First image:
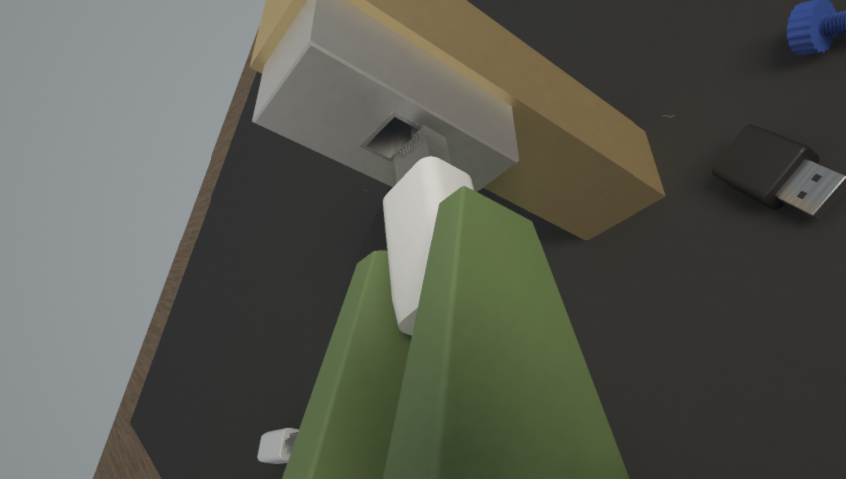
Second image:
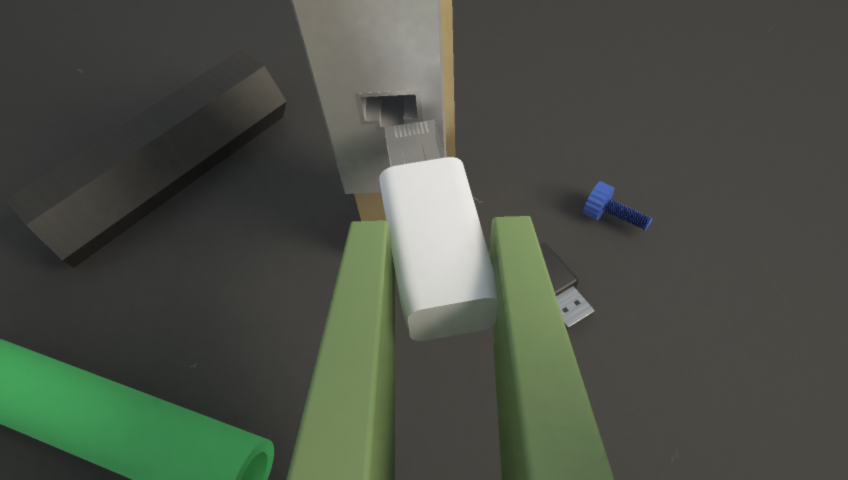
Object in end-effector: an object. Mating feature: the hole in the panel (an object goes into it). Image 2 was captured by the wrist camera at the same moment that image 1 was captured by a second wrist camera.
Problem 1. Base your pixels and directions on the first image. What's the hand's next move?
Swing the object's tail end 6 degrees left and 8 degrees away from the camera, pivoting on its tip. Shift the object 6.5 mm left and 0.6 mm away from the camera. Then guide it straight in.
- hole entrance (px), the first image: (392, 137)
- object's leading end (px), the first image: (419, 146)
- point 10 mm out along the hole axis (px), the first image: (391, 169)
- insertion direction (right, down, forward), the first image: [-0.01, -0.83, 0.56]
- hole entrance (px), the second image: (389, 107)
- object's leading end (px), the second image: (410, 133)
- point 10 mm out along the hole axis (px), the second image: (388, 140)
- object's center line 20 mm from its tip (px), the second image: (425, 200)
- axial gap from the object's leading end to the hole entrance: 3.4 mm
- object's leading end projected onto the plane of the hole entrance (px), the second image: (410, 122)
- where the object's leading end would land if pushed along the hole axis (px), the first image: (419, 136)
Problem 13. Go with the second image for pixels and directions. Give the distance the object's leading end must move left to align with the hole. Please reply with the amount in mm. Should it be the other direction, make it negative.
4.8
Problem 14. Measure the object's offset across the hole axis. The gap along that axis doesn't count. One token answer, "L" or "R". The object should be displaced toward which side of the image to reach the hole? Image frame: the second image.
L
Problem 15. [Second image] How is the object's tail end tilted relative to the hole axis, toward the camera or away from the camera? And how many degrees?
1 degree toward
